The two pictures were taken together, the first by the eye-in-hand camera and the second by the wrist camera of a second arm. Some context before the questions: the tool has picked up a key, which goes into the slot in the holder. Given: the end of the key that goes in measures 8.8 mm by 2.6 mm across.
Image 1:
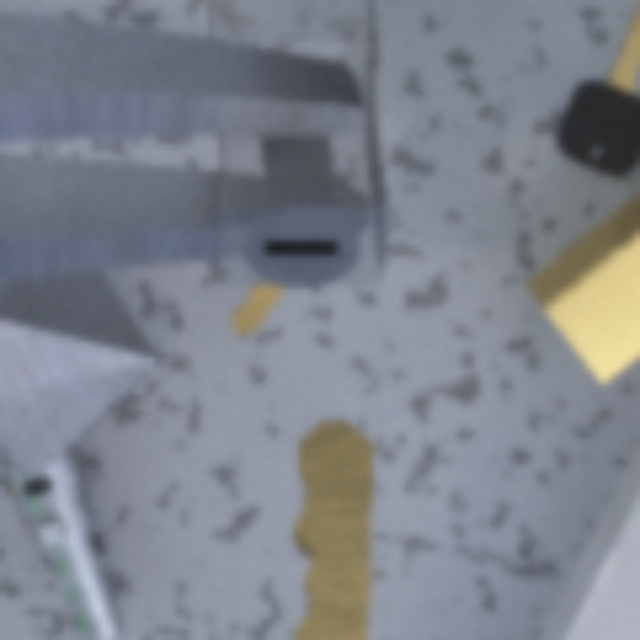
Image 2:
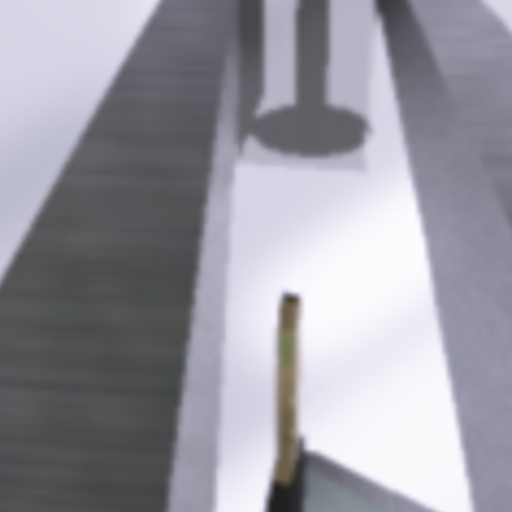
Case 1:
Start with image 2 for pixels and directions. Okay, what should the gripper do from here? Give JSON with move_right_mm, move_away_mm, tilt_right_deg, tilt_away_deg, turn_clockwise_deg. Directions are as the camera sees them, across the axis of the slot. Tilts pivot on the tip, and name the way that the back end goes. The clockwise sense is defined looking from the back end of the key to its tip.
{"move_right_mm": 2.2, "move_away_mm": -2.9, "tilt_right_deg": 0, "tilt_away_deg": 5, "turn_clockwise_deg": 0}
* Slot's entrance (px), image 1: (302, 247)
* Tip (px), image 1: (334, 427)
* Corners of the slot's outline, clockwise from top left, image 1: (265, 240), (339, 238), (338, 255), (265, 257)
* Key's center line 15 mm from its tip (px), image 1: (329, 538)
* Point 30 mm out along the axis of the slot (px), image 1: (312, 439)
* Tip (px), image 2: (290, 296)
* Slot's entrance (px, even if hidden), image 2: (311, 129)
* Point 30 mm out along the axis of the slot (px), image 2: (306, 330)
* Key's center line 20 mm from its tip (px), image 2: (286, 416)
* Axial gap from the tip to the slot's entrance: 26.5 mm
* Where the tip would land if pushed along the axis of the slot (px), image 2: (293, 118)
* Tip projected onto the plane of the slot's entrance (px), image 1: (323, 261)
